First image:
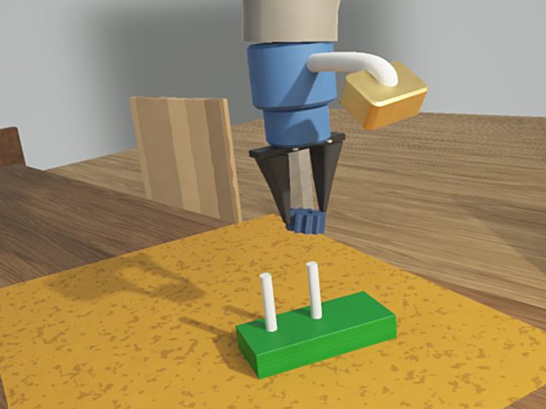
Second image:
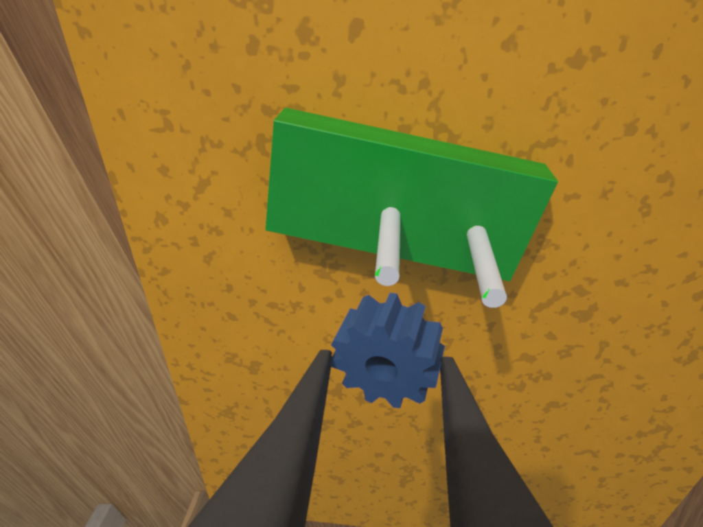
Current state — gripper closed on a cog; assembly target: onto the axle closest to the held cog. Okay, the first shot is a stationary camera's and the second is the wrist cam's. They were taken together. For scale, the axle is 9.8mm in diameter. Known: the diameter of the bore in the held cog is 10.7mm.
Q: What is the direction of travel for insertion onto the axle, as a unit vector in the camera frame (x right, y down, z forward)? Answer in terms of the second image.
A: [0.09, -0.55, 0.83]

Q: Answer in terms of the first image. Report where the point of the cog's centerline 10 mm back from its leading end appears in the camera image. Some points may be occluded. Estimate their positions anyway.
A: [305, 219]

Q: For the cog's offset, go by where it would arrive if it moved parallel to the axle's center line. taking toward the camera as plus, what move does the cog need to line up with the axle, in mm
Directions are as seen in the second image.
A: +0.8 mm

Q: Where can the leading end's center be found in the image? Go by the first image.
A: [304, 230]

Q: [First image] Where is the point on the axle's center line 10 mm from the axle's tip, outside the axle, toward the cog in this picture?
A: [310, 253]

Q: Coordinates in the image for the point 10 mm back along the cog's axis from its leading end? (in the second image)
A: [386, 354]

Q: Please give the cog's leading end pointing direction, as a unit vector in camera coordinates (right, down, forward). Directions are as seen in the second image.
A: [0.30, -0.52, 0.80]

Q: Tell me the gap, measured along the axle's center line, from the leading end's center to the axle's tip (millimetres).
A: 33.4

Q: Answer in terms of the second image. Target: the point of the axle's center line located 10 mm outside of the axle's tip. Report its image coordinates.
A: [386, 290]

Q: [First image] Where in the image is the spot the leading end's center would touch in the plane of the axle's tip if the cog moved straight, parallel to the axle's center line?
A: [308, 264]

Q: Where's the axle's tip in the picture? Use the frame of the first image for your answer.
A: [311, 263]

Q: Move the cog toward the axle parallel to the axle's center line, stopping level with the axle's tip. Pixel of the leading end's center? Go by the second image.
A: [395, 278]

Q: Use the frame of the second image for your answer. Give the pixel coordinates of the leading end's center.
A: [394, 334]

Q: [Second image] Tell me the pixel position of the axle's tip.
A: [387, 276]

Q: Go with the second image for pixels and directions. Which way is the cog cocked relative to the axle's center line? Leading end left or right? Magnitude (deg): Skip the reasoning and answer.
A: 13° right

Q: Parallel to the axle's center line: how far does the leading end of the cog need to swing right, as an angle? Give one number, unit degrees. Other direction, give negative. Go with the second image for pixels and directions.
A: -13

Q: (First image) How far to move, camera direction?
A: 1.3 mm away from the camera.

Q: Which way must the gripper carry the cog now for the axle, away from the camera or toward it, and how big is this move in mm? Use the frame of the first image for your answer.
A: Away from the camera, 1.3 mm.
